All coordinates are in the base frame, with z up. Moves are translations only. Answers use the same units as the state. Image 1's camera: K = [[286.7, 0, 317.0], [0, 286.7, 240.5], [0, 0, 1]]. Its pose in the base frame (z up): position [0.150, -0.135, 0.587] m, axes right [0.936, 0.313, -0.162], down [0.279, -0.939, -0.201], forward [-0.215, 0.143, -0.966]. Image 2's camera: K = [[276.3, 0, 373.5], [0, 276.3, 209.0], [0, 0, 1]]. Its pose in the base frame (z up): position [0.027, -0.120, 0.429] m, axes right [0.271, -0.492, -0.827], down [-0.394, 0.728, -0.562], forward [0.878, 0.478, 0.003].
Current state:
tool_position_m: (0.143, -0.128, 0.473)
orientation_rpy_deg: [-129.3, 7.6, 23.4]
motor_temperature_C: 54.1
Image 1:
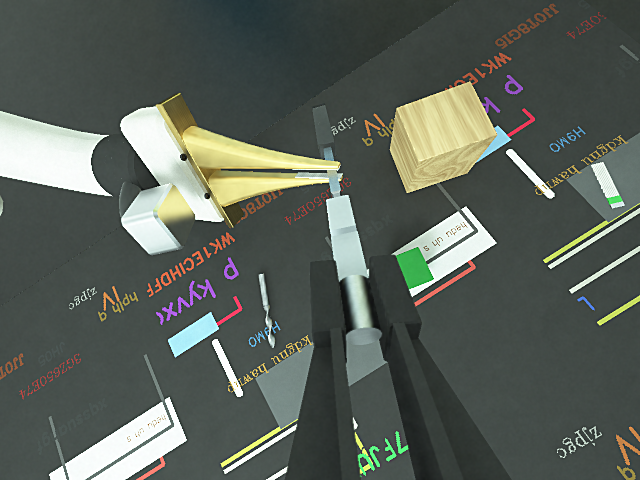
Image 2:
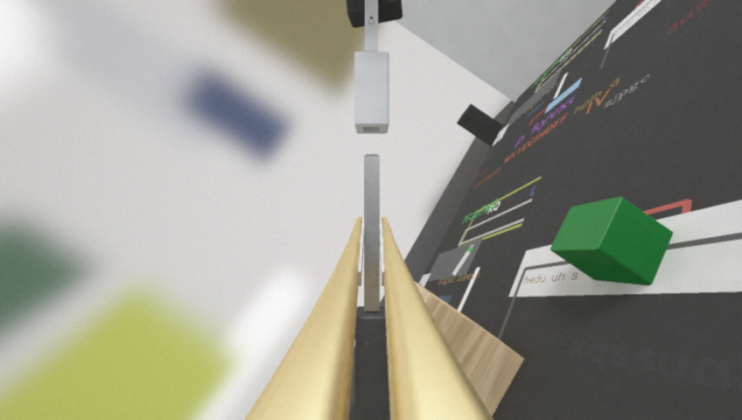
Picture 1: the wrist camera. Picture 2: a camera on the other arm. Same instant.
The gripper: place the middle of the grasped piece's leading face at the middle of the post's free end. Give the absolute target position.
(0.139, -0.122, 0.468)
